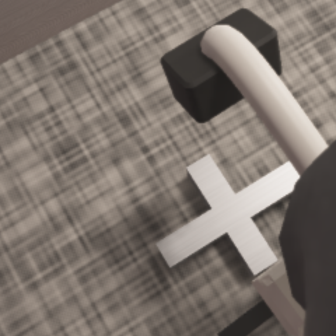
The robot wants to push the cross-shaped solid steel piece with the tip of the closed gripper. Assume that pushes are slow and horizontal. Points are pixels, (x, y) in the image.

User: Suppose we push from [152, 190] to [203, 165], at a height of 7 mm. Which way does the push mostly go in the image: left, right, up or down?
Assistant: right

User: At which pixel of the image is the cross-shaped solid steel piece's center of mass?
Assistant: [230, 215]

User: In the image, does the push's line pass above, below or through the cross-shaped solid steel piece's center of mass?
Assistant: Above it

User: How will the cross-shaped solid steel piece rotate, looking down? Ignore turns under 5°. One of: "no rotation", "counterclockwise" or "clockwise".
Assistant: clockwise
